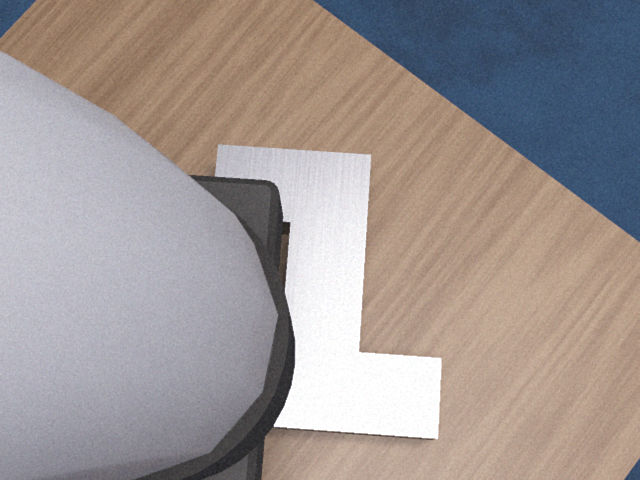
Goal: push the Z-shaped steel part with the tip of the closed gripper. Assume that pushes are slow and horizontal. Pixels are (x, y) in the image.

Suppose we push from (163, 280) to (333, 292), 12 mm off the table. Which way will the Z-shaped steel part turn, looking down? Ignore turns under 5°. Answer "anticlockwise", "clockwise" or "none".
none
